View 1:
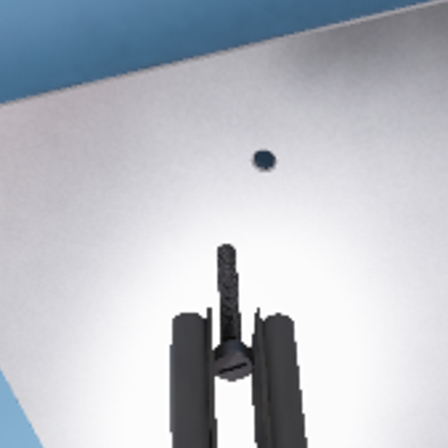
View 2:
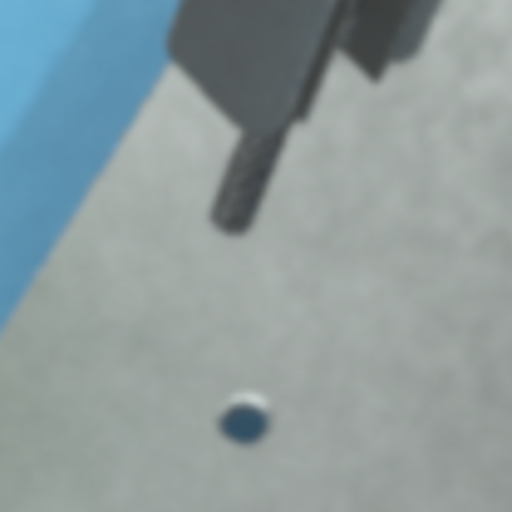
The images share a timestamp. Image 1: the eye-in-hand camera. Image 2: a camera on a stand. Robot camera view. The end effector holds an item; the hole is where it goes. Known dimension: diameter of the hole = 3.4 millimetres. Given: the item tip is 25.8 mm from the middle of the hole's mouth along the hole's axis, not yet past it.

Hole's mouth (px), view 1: [263, 161]
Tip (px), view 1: [226, 250]
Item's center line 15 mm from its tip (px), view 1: [230, 325]
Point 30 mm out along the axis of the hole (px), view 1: [223, 269]
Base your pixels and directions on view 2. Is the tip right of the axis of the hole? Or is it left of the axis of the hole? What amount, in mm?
0.6 mm left
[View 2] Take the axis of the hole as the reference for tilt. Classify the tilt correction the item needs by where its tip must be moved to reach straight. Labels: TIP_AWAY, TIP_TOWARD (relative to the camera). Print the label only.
TIP_AWAY
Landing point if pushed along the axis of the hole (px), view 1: [260, 159]
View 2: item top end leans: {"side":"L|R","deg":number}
{"side":"R","deg":15}
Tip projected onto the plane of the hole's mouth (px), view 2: [235, 421]
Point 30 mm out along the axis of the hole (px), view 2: [239, 181]
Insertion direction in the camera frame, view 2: [-0.01, 0.56, 0.83]
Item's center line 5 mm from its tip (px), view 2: [249, 172]
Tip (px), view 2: [230, 219]
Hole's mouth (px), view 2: [244, 419]
